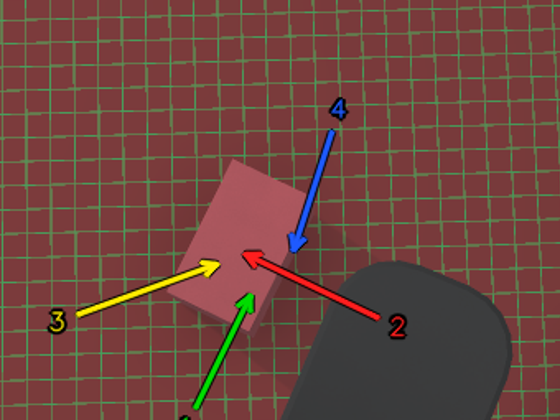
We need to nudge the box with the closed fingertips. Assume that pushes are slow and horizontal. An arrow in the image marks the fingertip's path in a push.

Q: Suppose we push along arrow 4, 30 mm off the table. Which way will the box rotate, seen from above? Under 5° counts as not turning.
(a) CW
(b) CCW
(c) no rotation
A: a
